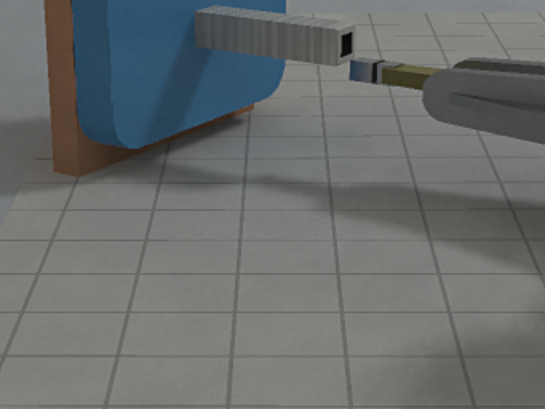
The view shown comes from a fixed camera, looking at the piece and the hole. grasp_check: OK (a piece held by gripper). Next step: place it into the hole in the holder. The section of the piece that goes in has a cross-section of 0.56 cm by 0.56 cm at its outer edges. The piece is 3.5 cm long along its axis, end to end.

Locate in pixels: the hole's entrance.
[346, 44]

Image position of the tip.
[354, 68]

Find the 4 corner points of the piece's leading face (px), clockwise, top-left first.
[349, 60], [360, 56], [359, 76], [349, 80]

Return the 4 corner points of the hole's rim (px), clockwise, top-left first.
[341, 36], [352, 32], [351, 53], [340, 57]

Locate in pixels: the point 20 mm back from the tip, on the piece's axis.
[419, 77]

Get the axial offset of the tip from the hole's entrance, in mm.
0.1 mm

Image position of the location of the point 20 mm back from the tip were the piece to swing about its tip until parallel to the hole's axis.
[419, 77]

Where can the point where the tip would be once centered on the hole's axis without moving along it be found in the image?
[347, 44]

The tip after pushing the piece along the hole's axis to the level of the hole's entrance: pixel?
[354, 68]

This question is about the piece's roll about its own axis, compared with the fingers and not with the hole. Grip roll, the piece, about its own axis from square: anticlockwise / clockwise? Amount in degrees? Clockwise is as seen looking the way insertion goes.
Unclear from this view: somewhere between 13° clockwise and 24° anticlockwise. A closer look or another angle would help.

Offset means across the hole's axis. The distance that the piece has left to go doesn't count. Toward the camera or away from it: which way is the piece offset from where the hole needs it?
Away

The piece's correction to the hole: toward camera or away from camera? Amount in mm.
Toward camera, 6.0 mm.

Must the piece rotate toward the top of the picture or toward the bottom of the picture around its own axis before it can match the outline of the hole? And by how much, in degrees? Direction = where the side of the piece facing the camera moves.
Can't tell exactly from this view: probably between 7° up and 30° down. I'd look again from closer, or from another side.

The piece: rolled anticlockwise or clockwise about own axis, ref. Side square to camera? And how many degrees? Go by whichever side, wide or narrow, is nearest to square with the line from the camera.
Can't tell exactly from this view: probably between 0° and 37° anticlockwise. I'd look again from closer, or from another side.
